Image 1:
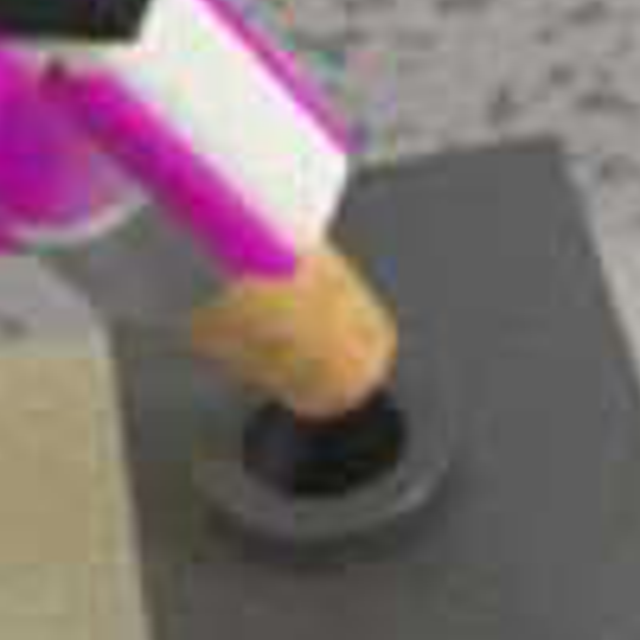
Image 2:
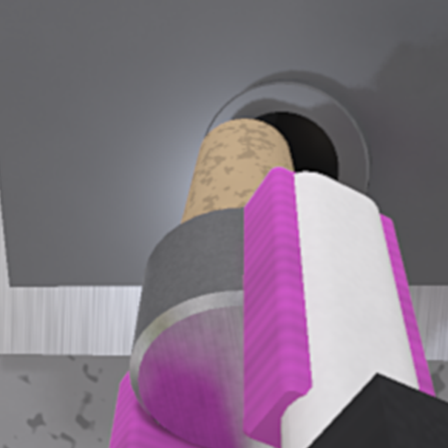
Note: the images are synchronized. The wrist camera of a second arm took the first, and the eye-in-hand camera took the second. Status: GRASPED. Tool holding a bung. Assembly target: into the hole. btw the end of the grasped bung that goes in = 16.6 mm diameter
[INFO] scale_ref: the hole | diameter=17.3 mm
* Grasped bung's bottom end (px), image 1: (334,357)
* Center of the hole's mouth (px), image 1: (323,438)
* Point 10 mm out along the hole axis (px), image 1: (309,365)
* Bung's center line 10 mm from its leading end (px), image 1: (281,307)
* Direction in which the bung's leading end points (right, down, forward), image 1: [0.39, 0.39, 0.84]
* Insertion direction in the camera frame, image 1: [0.03, 0.66, 0.75]
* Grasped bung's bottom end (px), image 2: (244,158)
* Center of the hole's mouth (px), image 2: (282,167)
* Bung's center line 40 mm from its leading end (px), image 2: (242,370)
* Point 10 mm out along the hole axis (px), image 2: (270,179)
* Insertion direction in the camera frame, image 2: [0.21, -0.12, 0.97]
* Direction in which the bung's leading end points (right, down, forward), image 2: [0.00, -0.51, 0.86]
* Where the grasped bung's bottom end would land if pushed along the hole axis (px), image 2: (253,151)
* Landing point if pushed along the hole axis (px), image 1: (343,405)
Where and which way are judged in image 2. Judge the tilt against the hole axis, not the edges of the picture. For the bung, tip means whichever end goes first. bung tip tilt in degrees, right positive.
-11
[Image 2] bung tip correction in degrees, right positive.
11
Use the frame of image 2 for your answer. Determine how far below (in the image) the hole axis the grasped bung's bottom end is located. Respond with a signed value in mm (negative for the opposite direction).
-2.4
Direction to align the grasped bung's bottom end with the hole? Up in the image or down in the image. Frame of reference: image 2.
Down
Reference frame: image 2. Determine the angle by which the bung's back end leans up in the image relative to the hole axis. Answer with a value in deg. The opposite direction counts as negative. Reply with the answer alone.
-24
